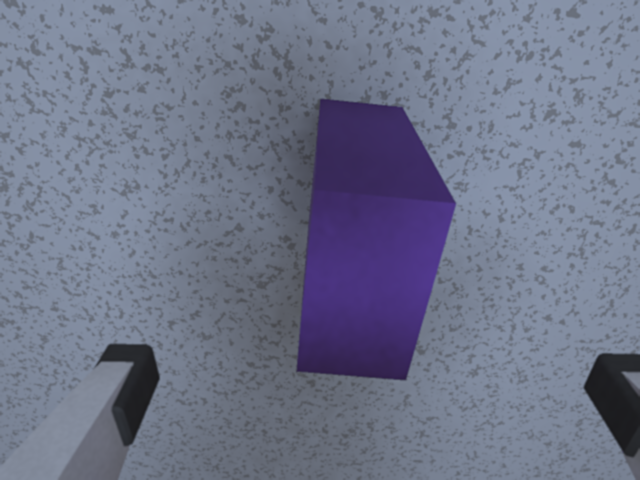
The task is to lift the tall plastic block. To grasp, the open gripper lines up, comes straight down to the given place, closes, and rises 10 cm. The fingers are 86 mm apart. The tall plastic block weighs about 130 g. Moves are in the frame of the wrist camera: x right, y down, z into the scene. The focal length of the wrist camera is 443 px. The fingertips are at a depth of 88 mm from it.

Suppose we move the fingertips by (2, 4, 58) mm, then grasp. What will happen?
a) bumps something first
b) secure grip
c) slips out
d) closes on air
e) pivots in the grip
b
